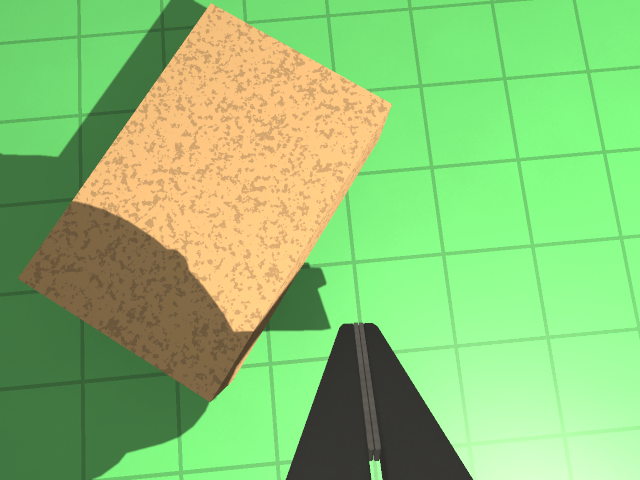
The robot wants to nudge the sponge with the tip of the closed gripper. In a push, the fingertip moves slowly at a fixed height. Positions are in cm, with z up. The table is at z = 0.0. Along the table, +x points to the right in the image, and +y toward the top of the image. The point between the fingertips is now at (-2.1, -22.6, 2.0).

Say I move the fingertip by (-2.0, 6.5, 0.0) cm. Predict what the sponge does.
It slides, and turns counterclockwise by about 30° (seen from above).

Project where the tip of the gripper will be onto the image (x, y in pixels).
(286, 96)

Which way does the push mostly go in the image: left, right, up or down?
up

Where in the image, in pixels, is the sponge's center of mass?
(222, 200)
